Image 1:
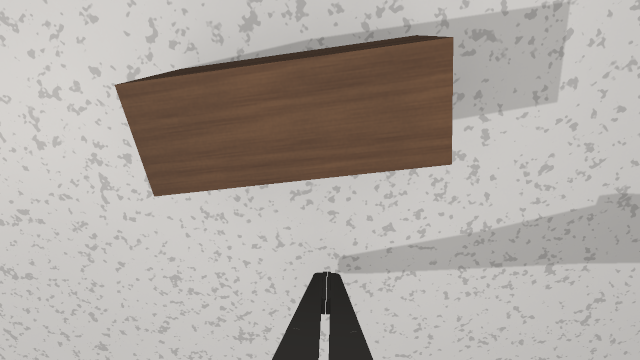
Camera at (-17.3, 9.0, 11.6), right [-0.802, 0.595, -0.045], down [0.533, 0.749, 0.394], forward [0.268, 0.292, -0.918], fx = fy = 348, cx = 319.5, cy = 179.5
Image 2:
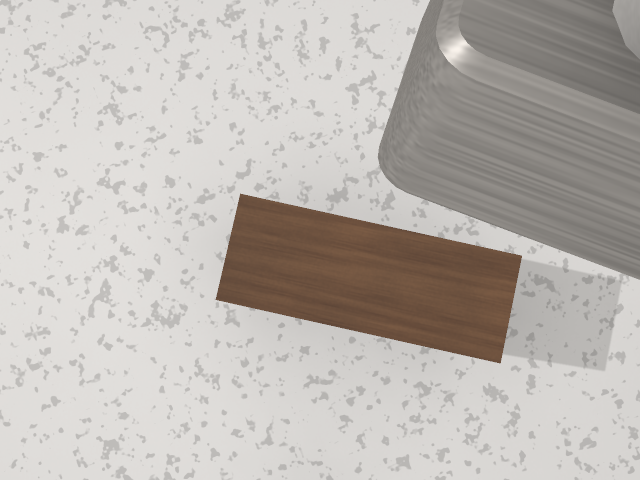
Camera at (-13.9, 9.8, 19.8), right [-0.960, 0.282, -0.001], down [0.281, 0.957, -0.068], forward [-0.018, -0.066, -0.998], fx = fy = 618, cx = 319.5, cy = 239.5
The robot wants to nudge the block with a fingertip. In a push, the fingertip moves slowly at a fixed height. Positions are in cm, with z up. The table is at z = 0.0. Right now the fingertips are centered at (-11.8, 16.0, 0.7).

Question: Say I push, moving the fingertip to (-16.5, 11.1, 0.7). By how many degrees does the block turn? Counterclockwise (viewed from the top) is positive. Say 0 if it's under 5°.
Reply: 21

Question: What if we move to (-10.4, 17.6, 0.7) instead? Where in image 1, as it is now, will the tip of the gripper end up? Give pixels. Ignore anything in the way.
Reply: (320, 320)
